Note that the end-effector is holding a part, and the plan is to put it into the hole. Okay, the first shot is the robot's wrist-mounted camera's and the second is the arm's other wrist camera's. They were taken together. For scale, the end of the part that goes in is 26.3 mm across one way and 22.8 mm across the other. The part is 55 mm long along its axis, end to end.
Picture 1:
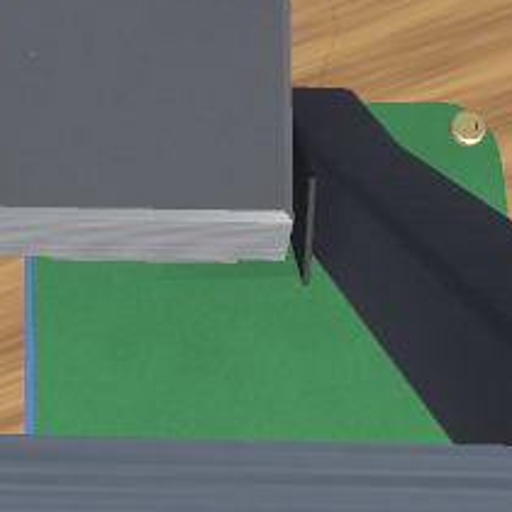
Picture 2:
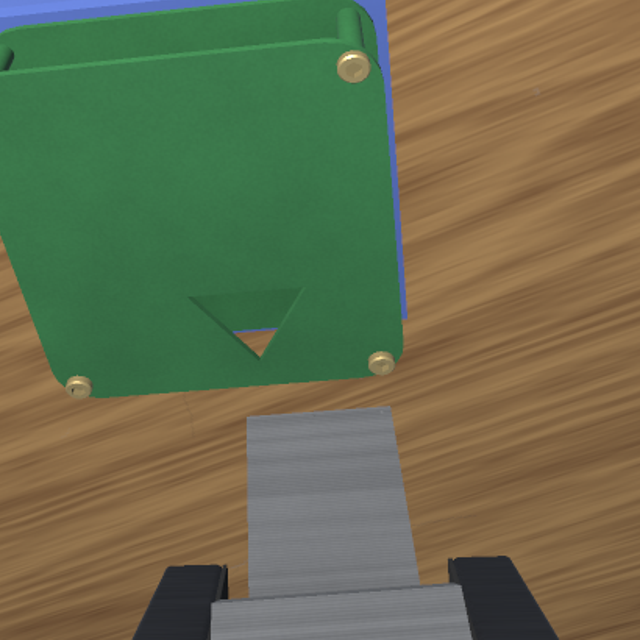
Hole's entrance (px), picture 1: (228, 234)
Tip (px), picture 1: (146, 210)
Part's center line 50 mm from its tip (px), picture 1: (135, 82)
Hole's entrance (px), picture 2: (251, 316)
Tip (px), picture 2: (319, 437)
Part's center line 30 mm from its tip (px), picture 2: (334, 599)
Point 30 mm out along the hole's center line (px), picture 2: (246, 430)
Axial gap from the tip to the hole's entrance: 38 mm
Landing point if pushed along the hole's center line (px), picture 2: (314, 288)
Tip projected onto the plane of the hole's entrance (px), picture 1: (142, 277)
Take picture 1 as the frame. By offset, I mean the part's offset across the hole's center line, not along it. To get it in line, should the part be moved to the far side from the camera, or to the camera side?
To the far side from the camera, 10 mm.
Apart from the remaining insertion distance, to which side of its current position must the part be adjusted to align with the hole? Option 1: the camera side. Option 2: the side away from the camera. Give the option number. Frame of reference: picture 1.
2
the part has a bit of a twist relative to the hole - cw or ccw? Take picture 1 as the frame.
cw
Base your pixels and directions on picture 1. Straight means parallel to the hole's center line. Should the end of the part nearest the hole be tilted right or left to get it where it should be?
left
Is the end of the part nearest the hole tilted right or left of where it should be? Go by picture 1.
right
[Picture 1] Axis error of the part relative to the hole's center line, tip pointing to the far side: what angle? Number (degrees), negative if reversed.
1
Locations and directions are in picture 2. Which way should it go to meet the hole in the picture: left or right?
Left
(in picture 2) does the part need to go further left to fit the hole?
yes
